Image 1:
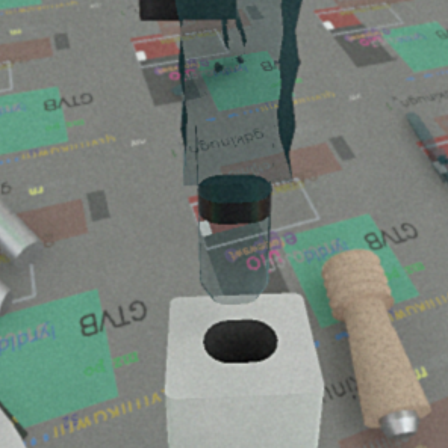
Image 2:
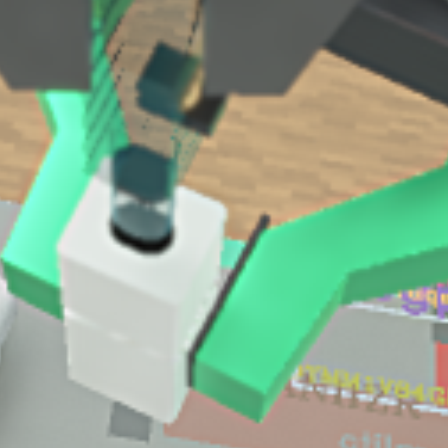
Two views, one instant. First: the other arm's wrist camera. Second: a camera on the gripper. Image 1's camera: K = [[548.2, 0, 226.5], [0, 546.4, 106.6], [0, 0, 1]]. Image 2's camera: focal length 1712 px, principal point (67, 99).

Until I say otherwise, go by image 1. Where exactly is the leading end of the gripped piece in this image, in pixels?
(234, 291)
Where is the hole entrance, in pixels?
(240, 340)
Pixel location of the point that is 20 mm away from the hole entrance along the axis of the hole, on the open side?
(243, 159)
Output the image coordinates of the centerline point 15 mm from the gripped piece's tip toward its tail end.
(234, 152)
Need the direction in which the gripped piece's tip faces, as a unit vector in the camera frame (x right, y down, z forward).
[0.00, 0.91, 0.41]
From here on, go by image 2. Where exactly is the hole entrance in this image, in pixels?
(142, 228)
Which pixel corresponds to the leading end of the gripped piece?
(142, 220)
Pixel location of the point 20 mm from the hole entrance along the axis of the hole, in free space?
(143, 139)
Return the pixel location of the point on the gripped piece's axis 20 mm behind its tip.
(144, 127)
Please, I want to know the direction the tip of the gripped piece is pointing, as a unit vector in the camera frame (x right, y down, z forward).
[0.03, 0.47, 0.88]
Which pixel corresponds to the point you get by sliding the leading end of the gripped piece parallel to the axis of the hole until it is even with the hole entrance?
(141, 241)
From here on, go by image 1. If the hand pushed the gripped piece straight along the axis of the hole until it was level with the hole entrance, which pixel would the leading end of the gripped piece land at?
(233, 330)
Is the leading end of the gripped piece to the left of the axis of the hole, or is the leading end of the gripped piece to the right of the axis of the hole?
Left
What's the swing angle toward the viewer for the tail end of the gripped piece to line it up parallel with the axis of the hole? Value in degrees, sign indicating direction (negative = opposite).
0
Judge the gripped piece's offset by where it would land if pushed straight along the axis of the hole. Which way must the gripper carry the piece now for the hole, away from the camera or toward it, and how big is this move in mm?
Toward the camera, 1.2 mm.
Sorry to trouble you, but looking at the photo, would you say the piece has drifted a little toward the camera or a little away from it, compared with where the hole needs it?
away
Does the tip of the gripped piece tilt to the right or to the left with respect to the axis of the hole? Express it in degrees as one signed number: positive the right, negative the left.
0
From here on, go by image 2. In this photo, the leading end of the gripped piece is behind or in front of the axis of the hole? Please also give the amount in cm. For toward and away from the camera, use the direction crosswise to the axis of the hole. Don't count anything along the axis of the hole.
0.13 cm in front
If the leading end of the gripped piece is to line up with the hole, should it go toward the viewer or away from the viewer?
Away
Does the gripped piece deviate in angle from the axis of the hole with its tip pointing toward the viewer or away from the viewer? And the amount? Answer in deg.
0°
